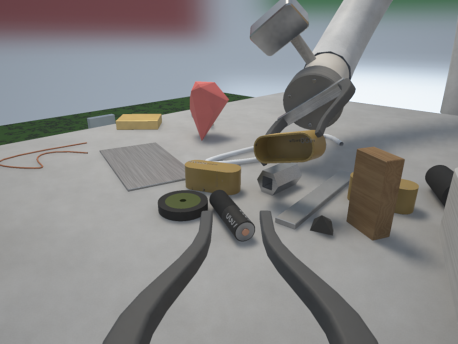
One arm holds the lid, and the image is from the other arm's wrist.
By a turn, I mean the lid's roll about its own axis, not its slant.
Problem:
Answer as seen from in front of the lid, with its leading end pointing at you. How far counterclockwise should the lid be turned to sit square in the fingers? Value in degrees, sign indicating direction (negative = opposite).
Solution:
+22
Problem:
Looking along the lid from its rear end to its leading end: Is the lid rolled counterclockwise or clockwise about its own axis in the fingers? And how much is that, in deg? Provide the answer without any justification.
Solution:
22 degrees counterclockwise
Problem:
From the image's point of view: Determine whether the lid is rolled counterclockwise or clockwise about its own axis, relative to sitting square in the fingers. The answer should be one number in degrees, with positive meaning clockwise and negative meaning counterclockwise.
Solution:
+22
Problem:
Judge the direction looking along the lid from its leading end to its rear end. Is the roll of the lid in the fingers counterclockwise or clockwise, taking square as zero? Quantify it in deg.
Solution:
22 degrees clockwise
